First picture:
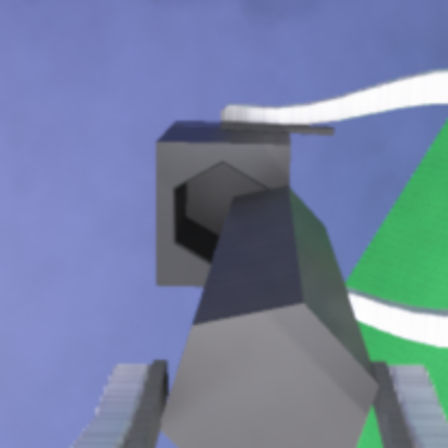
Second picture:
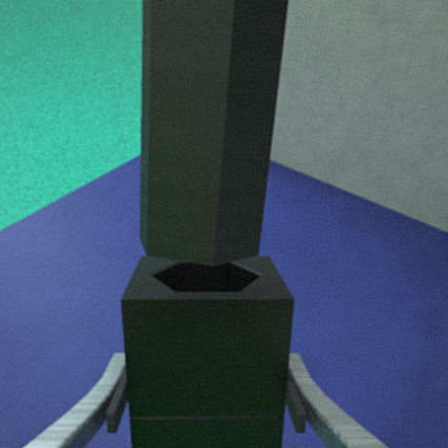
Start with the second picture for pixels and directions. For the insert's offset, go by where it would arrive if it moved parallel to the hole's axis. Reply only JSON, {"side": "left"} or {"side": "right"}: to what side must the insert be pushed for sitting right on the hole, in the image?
{"side": "right"}
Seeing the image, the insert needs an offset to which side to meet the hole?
The right
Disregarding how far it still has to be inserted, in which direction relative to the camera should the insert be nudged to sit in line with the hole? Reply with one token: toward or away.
away
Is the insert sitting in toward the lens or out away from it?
in
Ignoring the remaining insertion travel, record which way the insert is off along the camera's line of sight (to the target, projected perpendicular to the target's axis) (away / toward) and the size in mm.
Toward, 14.9 mm
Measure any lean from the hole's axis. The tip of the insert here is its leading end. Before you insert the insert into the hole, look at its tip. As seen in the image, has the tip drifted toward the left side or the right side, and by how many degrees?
The left side, 3.7 degrees
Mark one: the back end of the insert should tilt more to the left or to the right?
left
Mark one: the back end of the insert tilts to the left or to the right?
right
